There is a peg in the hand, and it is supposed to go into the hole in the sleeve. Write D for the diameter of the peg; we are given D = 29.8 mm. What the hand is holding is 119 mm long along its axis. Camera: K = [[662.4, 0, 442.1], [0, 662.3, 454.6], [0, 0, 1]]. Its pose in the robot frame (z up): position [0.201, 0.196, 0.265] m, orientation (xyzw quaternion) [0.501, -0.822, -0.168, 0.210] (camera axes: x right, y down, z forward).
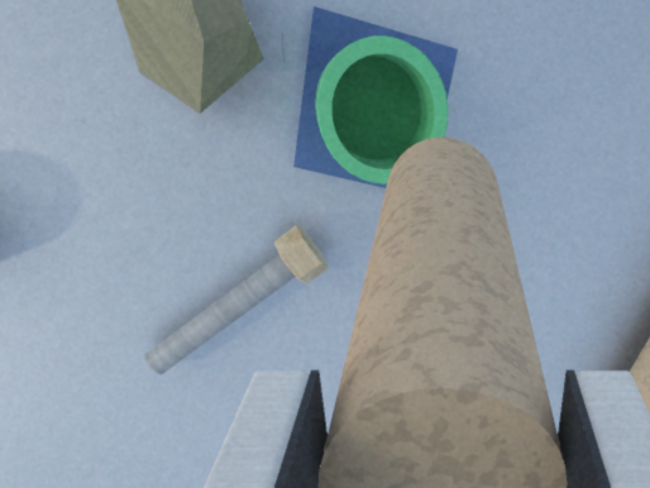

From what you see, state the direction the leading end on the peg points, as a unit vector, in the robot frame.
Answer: [0.05, -0.21, -0.98]
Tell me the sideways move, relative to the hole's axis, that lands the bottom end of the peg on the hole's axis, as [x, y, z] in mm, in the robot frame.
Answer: [20.9, 1.9, 0.0]
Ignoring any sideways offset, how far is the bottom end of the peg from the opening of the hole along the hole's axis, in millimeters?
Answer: Can't tell exactly from nearly end-on: roughly 30 to 54 mm. A side view would help.
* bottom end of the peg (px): (442, 198)
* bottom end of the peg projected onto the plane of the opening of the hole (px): (418, 177)
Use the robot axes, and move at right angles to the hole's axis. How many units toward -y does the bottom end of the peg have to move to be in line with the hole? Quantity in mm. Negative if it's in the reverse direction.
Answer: -1.9
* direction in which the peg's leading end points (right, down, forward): [0.00, -0.61, 0.80]
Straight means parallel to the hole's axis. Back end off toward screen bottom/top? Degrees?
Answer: Toward screen bottom, 7.7°
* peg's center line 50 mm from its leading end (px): (442, 271)
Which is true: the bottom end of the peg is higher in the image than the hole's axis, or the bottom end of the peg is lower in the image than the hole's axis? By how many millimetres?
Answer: lower, 18.2 mm
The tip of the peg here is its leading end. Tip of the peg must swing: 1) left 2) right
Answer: 1
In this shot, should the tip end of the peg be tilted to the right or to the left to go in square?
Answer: It should be tilted to the left.
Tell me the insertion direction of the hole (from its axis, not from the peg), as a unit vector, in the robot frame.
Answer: [0.00, 0.00, -1.00]
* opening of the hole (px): (383, 113)
